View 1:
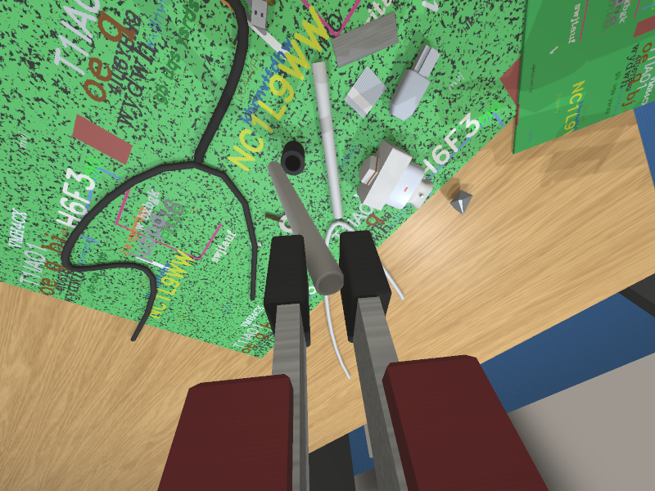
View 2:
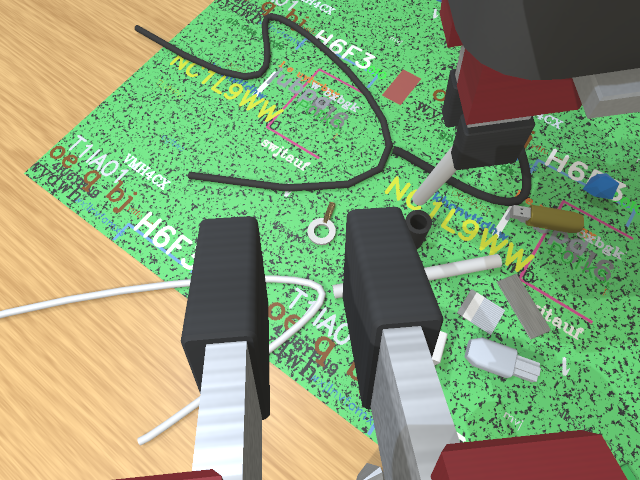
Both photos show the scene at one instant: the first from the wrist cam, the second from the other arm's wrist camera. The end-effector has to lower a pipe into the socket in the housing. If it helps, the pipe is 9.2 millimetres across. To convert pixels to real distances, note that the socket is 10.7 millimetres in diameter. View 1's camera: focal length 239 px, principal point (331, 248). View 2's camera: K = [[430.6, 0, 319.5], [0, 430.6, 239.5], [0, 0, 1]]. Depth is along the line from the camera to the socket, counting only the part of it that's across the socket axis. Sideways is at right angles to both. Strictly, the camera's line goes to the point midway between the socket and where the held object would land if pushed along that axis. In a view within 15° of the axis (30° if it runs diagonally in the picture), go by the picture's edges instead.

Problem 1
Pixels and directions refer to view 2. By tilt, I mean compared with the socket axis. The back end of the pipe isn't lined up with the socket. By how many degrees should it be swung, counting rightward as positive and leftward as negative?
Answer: -6°
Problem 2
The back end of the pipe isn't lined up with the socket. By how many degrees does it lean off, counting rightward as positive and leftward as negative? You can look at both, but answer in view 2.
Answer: +6°
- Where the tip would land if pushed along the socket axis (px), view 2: (416, 205)
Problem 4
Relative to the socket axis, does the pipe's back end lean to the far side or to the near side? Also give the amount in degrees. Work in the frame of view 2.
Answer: Near side, 12 degrees
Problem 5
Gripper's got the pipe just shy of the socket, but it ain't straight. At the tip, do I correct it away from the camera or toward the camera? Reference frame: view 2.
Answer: Toward
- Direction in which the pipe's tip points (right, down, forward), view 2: [0.01, 0.16, 0.99]
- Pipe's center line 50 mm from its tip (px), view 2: (440, 174)
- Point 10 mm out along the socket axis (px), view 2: (421, 215)
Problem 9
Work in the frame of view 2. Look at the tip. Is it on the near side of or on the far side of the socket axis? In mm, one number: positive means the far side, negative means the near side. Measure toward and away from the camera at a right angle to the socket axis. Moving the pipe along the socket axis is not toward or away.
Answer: 10.3
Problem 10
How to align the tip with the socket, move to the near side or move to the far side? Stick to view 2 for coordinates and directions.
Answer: Near side
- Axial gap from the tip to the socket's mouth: 10.3 mm
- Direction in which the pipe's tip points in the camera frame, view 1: [-0.32, -0.55, 0.77]
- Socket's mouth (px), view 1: (292, 163)
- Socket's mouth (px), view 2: (418, 221)
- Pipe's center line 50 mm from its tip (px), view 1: (288, 197)
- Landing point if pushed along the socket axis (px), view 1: (275, 163)
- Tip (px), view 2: (419, 198)
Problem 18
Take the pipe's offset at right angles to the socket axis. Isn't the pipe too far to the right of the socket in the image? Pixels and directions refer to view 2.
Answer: No
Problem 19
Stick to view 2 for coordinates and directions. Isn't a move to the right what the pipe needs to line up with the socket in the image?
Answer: Yes
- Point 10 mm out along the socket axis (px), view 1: (292, 167)
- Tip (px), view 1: (274, 168)
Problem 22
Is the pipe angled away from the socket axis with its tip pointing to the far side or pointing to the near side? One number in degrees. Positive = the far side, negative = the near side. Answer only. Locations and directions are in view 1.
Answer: 4
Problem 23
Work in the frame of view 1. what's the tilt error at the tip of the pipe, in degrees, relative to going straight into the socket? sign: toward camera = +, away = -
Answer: -4°
